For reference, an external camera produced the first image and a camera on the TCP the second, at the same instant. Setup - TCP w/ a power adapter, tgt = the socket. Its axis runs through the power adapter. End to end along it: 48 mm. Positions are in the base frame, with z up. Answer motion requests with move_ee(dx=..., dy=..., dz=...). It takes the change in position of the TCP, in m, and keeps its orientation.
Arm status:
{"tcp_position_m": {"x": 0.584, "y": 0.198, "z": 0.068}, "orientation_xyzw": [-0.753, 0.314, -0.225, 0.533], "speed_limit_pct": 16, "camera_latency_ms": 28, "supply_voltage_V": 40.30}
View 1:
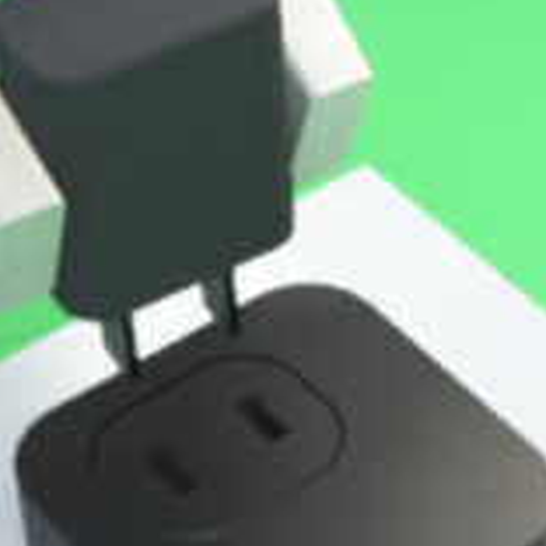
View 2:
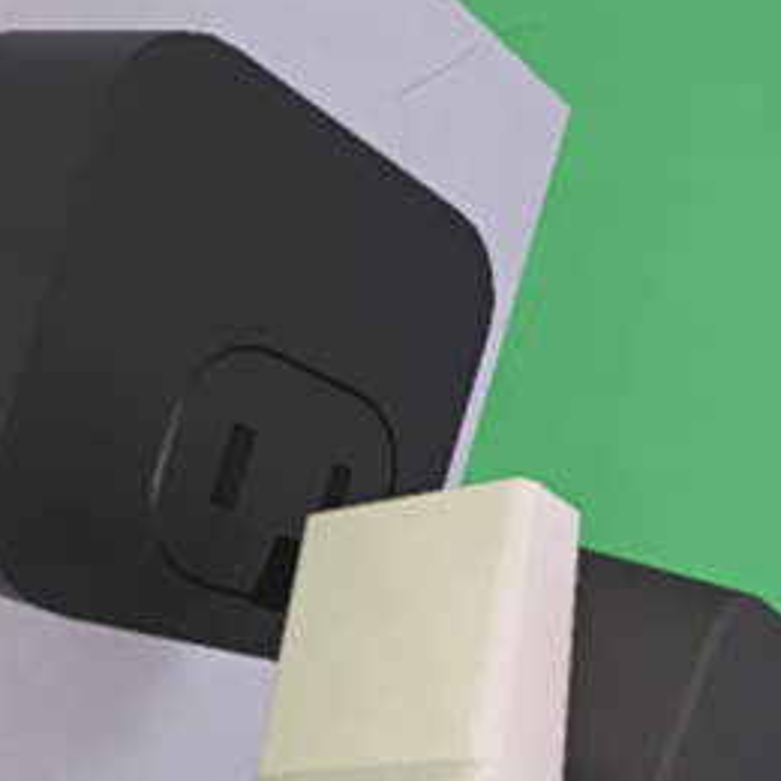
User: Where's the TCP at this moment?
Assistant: {"x": 0.584, "y": 0.198, "z": 0.068}

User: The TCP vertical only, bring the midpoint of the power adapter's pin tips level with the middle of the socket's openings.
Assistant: move_ee(dx=0.000, dy=0.000, dz=-0.009)

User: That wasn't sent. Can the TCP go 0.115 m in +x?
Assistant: move_ee(dx=0.115, dy=0.000, dz=0.000)
